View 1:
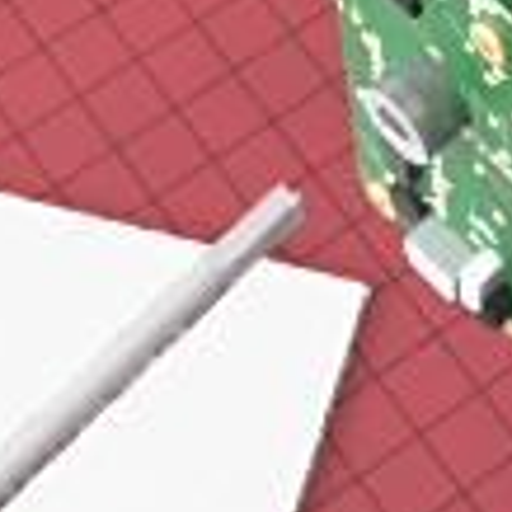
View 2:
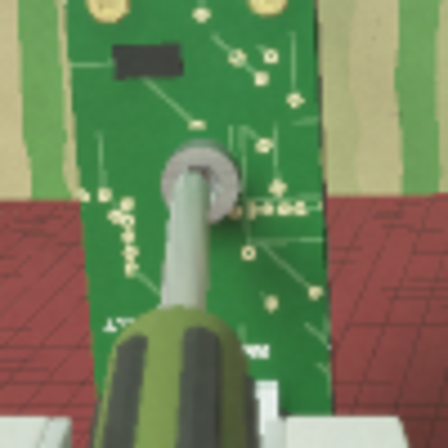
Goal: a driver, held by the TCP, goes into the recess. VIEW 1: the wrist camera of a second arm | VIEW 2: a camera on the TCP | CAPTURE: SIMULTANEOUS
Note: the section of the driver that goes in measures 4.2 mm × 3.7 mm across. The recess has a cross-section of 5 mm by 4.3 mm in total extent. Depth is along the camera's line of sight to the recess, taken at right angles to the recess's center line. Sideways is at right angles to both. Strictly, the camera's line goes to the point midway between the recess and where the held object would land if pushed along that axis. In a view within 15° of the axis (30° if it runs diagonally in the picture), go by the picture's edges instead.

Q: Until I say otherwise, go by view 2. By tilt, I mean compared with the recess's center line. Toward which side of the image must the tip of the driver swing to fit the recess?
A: Right
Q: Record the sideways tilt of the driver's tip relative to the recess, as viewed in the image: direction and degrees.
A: Left, 2.6°
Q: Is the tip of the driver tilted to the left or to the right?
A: The tip is tilted to the left.
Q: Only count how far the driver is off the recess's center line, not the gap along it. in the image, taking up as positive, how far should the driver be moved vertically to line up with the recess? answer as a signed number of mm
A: -2.4 mm
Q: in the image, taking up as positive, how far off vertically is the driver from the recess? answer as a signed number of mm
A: +2.4 mm
